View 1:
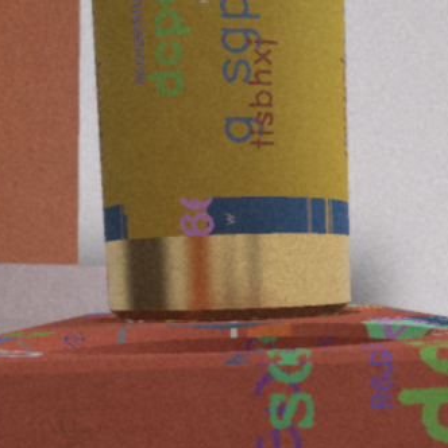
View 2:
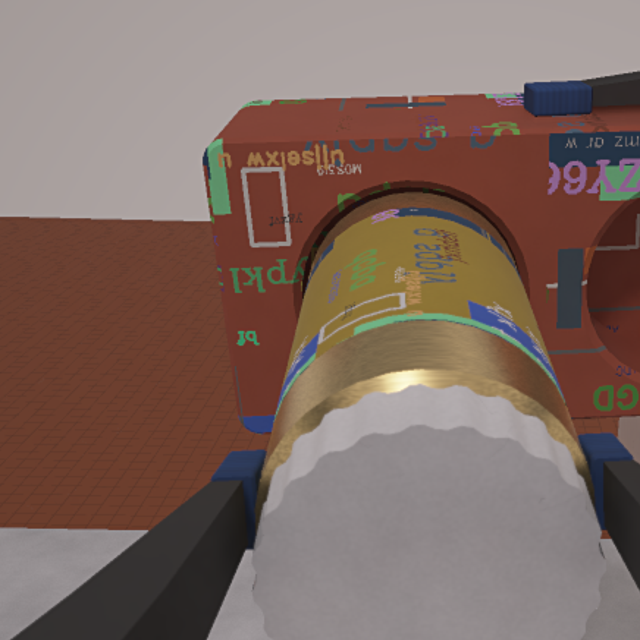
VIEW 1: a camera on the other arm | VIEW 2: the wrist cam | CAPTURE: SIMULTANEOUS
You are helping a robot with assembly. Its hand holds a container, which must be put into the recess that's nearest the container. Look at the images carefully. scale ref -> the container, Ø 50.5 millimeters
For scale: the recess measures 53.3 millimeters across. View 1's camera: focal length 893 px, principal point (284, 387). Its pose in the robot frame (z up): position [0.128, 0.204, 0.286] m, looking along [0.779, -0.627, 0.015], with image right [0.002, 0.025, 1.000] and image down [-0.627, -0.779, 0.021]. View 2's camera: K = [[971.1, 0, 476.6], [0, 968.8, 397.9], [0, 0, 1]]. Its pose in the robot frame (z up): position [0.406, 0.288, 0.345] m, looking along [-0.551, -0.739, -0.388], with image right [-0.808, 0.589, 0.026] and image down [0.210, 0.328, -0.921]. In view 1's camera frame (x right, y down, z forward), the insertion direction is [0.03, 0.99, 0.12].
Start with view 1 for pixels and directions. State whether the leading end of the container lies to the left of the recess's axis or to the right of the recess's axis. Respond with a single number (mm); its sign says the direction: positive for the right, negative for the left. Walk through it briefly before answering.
Leading end at (230, 313), recess at (225, 315)
Gap along the axis ≈ 0.3 mm
Pushed straight in, it lands at (230, 315)
Its miss has a component of 5.5 px to the right
Scale that way ≈ 4.75 px/mm
Offset = 5.5 / 4.75 = 1.2 mm
So: +1.2
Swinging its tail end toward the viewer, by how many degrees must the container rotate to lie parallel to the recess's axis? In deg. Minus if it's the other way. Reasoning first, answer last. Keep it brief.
Leading end at (230, 313)
50 mm back along its center line: (221, 68)
If it were straight, that would be at (221, 69)
The difference has a component of 0.3 px toward the viewer
At about 1.15 px/mm, that's 0.3 / 1.15 = 0.3 mm
Its tail end leans asin(0.3 / 50) = 0° that way
So: 0
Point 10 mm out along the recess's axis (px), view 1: (223, 267)
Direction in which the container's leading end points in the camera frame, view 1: [0.03, 0.99, 0.13]
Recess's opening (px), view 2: (412, 297)
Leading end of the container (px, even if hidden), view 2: (414, 293)
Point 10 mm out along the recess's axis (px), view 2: (413, 312)
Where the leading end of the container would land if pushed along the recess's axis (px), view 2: (414, 293)
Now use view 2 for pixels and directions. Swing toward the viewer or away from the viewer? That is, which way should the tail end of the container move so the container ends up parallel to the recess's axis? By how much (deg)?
0°
